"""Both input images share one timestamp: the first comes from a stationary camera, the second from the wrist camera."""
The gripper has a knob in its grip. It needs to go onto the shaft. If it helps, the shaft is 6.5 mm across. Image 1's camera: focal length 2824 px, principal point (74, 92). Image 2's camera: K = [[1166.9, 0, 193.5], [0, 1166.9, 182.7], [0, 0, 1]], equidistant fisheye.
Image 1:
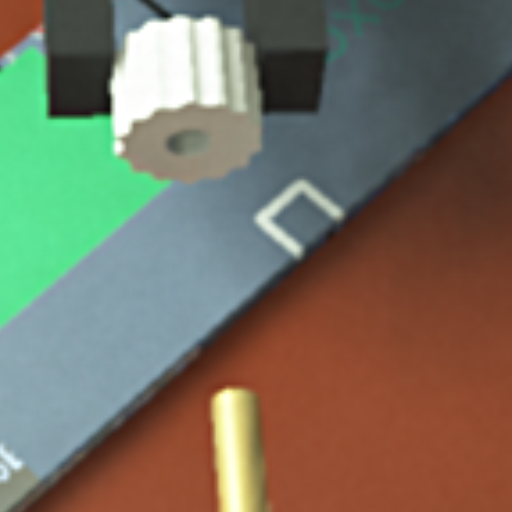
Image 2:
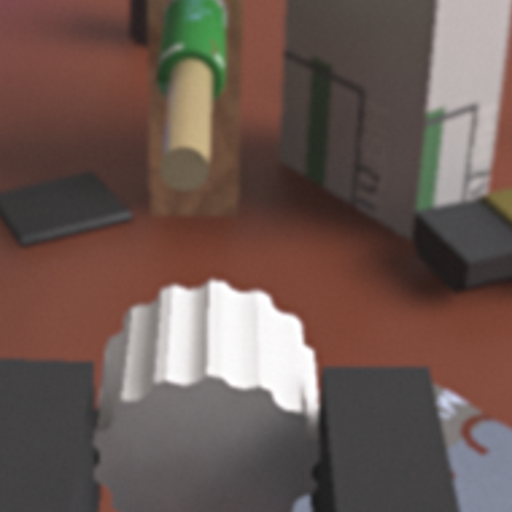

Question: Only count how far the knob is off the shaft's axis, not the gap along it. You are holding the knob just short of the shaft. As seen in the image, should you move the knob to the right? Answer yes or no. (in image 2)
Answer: No
